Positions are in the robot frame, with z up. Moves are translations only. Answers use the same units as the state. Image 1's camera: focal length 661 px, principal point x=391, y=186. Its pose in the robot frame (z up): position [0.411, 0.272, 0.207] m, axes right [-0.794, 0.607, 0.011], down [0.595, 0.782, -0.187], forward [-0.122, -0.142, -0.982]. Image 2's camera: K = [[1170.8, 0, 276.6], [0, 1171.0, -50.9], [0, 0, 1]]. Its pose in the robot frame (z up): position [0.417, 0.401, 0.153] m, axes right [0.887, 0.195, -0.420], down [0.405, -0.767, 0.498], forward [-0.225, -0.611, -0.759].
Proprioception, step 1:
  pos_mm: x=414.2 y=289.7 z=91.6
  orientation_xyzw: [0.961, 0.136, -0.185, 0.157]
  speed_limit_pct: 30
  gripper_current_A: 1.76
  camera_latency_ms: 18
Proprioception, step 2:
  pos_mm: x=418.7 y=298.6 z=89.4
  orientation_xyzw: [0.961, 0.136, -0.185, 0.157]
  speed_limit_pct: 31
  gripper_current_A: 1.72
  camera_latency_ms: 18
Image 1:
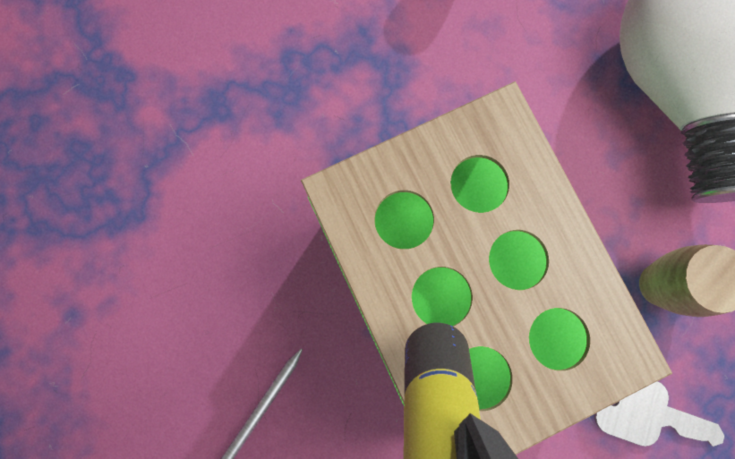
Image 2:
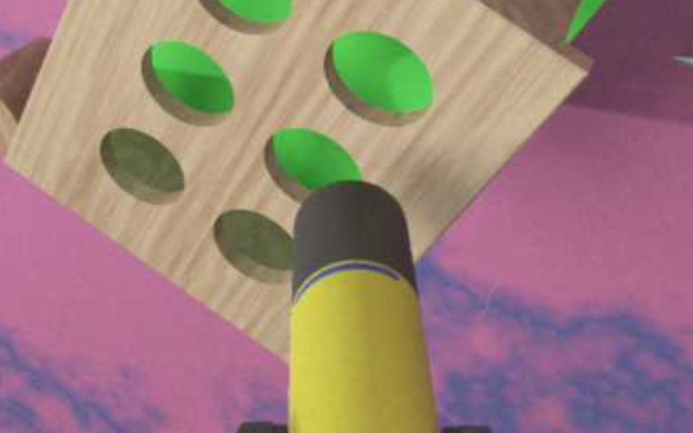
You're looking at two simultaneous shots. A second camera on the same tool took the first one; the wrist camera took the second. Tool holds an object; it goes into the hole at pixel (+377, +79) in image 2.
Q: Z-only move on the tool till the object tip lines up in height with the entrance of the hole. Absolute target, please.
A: x=418.7 y=298.6 z=76.3
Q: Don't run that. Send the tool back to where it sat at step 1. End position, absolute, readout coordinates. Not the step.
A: x=414.2 y=289.7 z=91.6
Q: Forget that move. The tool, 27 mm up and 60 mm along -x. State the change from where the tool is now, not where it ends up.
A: x=-60.0 y=0.0 z=27.0
